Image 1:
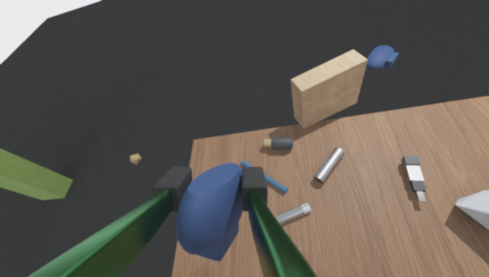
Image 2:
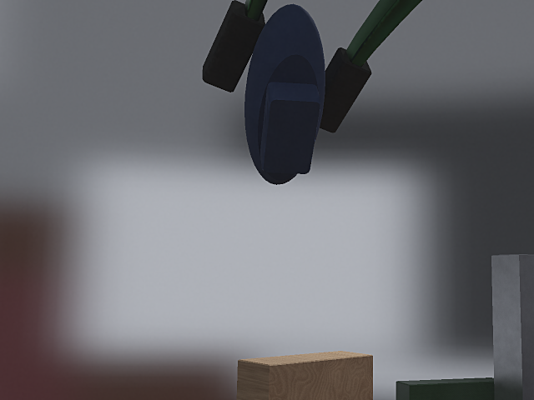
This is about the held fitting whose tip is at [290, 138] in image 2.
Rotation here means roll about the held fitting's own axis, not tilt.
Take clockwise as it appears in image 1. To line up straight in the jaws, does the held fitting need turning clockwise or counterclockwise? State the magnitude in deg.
counterclockwise, 20.2°
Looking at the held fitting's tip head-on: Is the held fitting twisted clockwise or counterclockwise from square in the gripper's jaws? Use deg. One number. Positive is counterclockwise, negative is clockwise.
20.2
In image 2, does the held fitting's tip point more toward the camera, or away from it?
toward
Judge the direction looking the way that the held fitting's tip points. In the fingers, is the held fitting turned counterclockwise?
no
